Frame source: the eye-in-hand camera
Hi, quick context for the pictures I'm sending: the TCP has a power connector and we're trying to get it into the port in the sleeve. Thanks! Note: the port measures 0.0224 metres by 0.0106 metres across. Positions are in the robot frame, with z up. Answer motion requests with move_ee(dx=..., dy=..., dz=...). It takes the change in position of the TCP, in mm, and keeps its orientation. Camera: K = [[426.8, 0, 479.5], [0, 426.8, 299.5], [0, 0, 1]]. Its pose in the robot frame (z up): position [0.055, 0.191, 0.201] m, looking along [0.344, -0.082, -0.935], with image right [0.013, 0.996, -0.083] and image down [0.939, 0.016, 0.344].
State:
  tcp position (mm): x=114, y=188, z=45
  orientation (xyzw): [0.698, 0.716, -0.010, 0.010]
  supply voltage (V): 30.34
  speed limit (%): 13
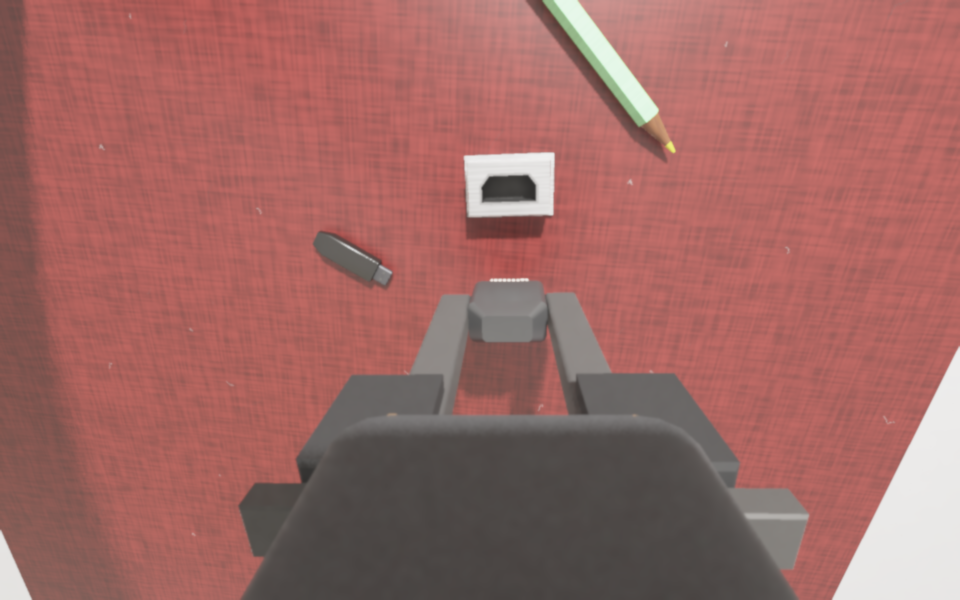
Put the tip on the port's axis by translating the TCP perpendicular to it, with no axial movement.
move_ee(dx=-42, dy=-1, dz=0)
